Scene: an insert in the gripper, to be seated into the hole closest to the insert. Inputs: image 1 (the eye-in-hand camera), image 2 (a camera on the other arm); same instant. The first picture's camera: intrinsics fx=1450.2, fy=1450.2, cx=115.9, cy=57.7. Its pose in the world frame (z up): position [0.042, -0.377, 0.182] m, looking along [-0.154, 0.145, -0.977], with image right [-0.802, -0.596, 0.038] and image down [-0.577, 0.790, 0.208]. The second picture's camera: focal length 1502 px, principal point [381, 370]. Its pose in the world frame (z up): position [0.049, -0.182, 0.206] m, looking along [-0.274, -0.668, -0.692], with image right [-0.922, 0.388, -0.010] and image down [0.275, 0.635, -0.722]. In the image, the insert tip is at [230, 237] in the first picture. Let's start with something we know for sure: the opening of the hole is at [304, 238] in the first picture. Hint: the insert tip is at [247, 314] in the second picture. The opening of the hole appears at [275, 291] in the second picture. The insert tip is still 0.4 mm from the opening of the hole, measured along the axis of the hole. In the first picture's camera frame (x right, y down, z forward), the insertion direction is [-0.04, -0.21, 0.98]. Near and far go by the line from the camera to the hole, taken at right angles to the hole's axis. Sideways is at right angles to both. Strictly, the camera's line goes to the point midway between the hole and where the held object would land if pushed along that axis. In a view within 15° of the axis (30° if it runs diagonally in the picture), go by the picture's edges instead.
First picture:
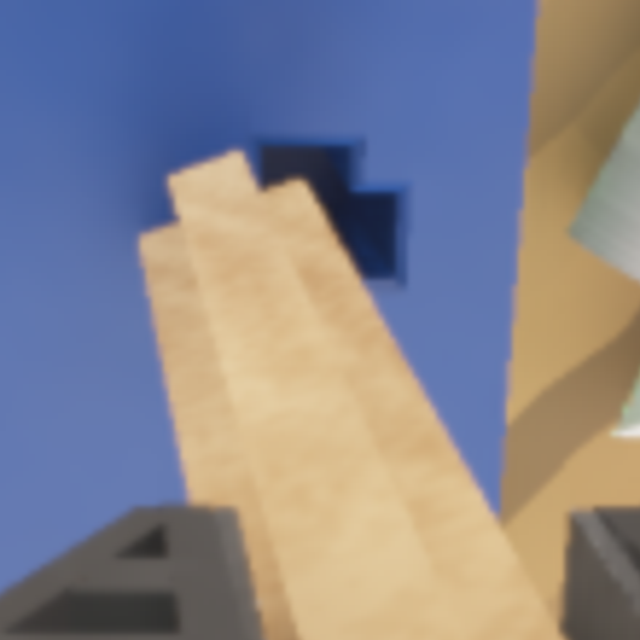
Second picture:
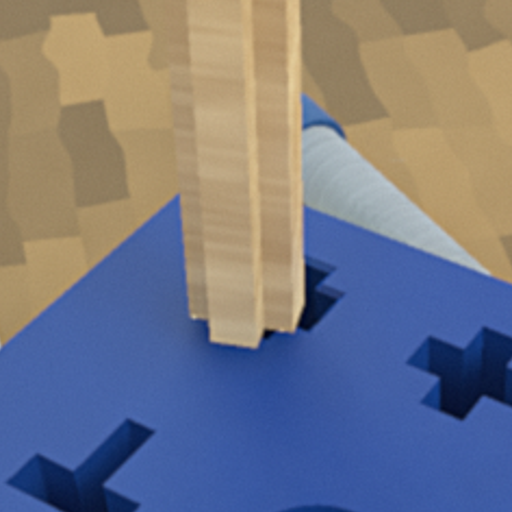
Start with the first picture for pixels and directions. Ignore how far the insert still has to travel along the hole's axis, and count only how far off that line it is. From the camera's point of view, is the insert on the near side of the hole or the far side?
The near side.

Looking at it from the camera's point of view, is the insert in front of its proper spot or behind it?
front

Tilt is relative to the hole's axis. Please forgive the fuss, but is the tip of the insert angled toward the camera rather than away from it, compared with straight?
Yes

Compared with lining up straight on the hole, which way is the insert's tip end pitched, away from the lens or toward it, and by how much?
Toward the lens, 2°

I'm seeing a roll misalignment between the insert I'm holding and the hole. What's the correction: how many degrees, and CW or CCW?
21° CW

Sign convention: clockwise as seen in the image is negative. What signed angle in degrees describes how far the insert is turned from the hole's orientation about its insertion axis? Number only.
21

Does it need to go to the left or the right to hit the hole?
right
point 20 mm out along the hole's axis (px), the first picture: [344, 320]
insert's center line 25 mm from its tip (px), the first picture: [272, 352]
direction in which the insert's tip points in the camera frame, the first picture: [-0.06, -0.24, 0.97]
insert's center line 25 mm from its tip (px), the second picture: [241, 182]
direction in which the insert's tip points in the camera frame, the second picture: [-0.03, 0.72, 0.69]
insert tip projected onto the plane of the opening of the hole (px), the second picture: [247, 316]
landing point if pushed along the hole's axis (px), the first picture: [229, 235]

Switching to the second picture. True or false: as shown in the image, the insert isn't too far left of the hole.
False

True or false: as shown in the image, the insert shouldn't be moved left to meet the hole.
True
